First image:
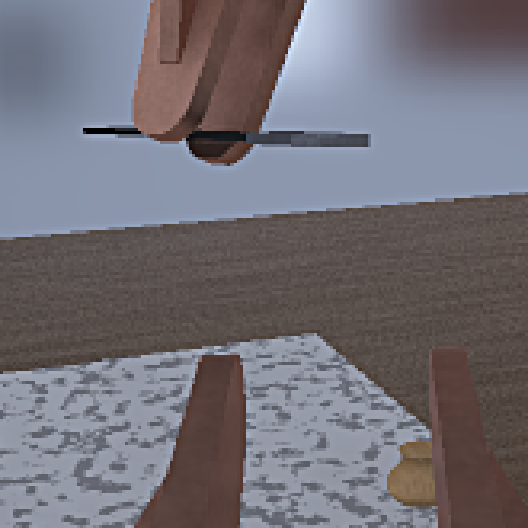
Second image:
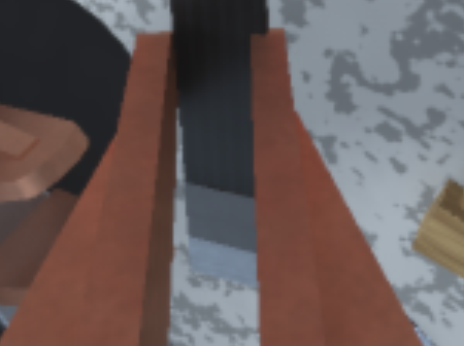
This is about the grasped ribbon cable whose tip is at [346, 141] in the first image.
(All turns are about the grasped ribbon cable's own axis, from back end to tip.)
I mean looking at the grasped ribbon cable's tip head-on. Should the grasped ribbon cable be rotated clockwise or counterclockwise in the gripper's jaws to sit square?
Clockwise

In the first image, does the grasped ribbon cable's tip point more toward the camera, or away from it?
Toward
